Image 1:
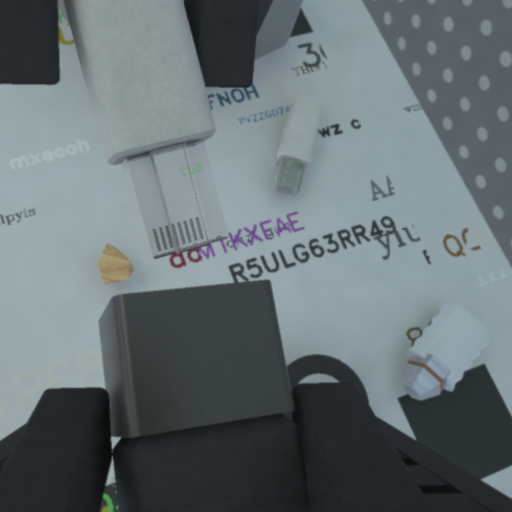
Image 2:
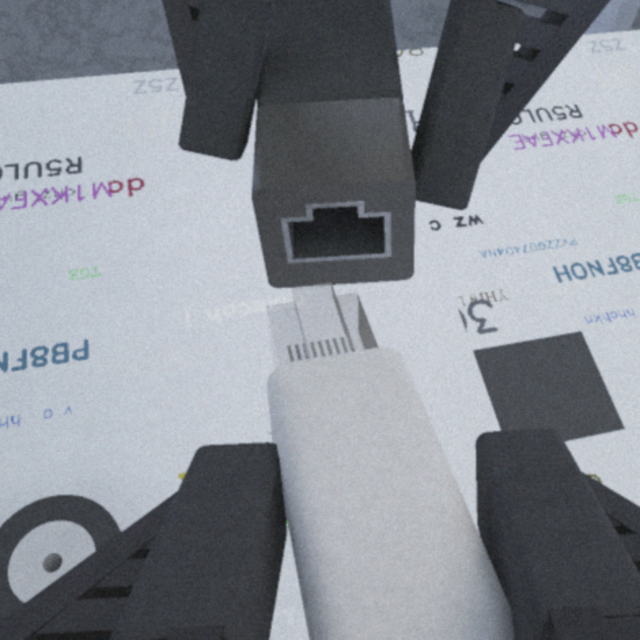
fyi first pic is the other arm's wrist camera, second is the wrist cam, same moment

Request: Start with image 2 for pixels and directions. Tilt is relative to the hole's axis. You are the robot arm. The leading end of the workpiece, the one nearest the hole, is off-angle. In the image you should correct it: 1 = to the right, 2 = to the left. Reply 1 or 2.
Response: 1
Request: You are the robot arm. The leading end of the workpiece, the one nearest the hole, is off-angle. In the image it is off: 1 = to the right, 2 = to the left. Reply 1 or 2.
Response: 2
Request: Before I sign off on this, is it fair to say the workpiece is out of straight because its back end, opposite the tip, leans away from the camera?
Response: No
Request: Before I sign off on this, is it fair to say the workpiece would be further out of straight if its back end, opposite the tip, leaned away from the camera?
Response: No
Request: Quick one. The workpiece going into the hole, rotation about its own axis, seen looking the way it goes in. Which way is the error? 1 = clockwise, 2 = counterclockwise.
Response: 1
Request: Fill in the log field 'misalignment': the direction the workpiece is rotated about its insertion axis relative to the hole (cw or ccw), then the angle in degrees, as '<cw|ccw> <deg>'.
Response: cw 3.6
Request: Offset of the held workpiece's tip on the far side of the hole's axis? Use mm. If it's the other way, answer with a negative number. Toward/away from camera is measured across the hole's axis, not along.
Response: 5.6
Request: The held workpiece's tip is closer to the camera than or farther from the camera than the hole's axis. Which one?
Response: farther
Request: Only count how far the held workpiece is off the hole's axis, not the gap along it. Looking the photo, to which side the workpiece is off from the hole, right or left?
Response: Left
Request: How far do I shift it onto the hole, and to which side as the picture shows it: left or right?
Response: 3.4 mm to the right
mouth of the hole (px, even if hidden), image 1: (179, 302)
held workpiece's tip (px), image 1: (186, 248)
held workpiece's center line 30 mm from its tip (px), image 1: (134, 51)
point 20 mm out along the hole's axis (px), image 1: (159, 166)
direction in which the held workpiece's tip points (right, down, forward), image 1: [0.25, 0.97, 0.05]
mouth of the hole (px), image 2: (337, 237)
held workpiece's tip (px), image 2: (313, 319)
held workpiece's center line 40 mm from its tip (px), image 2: (394, 591)
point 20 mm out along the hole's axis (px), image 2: (342, 368)
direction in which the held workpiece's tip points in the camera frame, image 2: [-0.25, -0.50, 0.83]
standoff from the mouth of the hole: 8.8 mm
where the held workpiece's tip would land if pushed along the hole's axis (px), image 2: (312, 266)
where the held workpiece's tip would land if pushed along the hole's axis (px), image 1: (195, 306)
